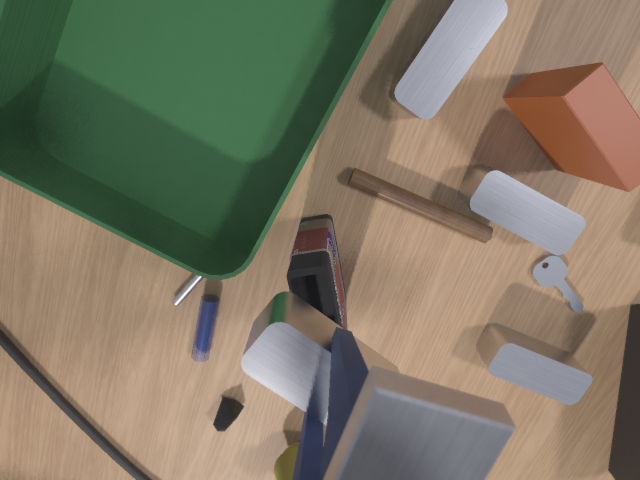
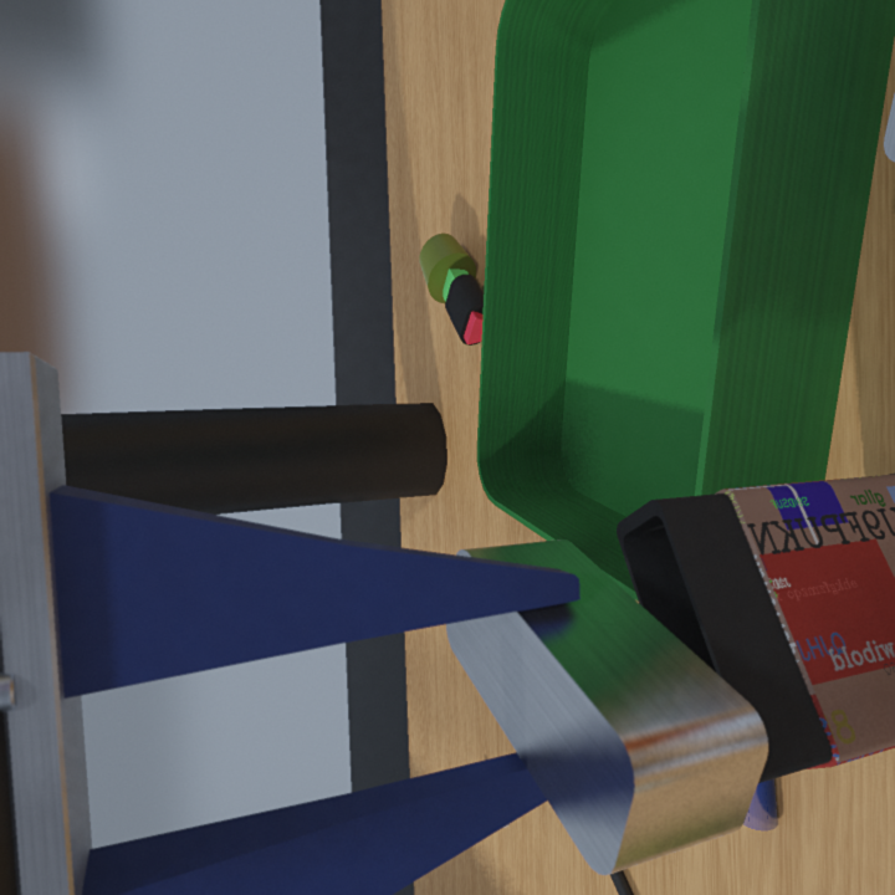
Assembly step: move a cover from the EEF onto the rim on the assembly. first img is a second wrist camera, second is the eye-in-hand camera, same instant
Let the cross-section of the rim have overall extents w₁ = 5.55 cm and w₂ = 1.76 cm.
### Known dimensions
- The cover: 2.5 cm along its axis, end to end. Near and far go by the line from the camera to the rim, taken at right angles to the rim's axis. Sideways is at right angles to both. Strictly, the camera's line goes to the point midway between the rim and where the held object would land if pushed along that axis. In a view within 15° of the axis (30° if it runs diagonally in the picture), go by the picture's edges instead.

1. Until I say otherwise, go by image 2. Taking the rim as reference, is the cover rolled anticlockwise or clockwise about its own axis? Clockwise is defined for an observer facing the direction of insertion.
anticlockwise
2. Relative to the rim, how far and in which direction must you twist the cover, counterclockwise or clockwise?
Twist it 42° clockwise.
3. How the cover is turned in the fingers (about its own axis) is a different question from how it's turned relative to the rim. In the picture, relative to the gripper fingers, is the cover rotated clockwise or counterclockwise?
It's rotated clockwise.
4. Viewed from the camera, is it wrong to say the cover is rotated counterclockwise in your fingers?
Yes
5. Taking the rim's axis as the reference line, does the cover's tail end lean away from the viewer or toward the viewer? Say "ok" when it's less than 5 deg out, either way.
ok
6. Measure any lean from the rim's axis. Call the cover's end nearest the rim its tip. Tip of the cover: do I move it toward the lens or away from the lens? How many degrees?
Toward the lens, 2°
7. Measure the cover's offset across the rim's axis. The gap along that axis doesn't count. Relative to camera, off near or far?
Near
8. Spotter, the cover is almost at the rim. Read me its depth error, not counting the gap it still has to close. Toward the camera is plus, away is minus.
+4.0 mm
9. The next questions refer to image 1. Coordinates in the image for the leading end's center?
(327,351)
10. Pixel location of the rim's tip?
(318,327)
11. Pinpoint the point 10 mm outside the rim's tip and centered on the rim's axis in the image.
(317,339)
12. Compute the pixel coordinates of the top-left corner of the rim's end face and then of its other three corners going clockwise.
(285,271), (327,264), (348,379), (310,384)
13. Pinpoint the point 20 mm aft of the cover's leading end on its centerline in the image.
(328,382)
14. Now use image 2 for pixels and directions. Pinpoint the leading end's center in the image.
(632,662)
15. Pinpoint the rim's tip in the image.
(677,638)
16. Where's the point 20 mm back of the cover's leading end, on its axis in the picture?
(540,680)
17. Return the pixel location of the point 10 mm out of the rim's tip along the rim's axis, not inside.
(636,645)
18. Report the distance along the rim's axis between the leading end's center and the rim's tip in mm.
14.7 mm
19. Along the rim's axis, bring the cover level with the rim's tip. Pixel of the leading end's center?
(694,650)
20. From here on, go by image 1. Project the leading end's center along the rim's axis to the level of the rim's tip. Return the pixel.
(328,332)
